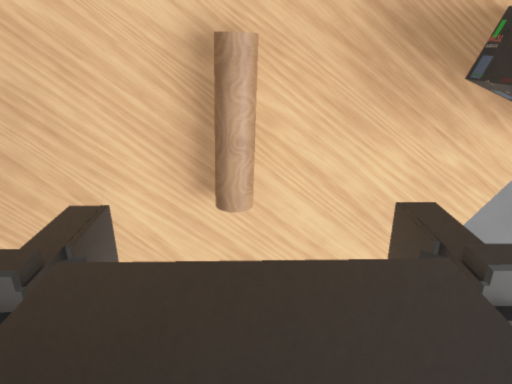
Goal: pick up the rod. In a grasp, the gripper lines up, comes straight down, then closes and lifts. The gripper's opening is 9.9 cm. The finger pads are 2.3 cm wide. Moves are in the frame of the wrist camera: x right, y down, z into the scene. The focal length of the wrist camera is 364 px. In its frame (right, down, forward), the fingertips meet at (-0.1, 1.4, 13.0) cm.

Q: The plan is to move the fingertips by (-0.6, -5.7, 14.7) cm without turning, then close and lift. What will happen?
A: It's held firmly, and lifts cleanly.
